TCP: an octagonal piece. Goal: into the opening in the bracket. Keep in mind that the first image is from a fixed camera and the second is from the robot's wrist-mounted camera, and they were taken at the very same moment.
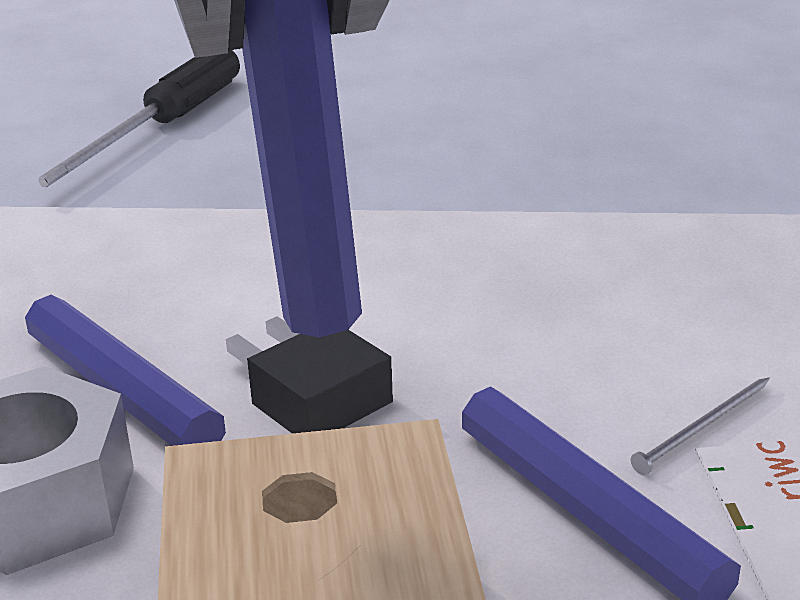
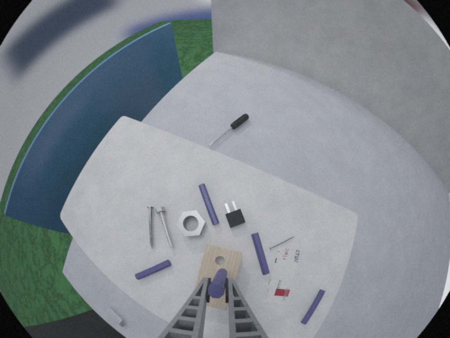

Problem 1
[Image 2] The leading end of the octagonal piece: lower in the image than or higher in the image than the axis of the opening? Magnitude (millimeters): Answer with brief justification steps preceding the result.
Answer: Tip at x=222, y=273, opening at x=219, y=260
Gap along the axis ≈ 42.6 mm
Pushed straight in, it lands at x=222, y=266
Its miss has a component of 6.2 px down in the image
Scale that way ≈ 0.67 px/mm
Offset = 6.2 / 0.67 = 9.3 mm
Answer: lower, 9.3 mm

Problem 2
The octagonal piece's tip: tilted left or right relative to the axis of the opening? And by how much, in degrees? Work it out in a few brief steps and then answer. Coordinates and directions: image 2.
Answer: Tip at x=222, y=273
50 mm back along its center line: x=218, y=284
If it were straight, that would be at x=221, y=285
The difference has a component of 3.1 px left
At about 1.19 px/mm, that's 3.1 / 1.19 = 2.6 mm
Its rear end leans asin(2.6 / 50) = 3° that way, so its tip points right
Answer: right, 3 degrees

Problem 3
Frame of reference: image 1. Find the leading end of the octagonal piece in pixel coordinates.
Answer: x=322, y=315

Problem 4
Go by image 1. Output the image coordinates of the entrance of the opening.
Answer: x=299, y=496

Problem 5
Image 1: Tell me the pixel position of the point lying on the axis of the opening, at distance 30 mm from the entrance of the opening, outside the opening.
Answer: x=286, y=357

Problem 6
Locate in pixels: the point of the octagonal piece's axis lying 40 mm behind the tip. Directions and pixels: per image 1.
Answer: x=290, y=74

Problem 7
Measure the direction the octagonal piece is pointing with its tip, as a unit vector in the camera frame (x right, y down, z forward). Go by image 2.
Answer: [0.05, 0.43, 0.90]

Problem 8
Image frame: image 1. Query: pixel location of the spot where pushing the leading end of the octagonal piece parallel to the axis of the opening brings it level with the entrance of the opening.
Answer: x=337, y=523
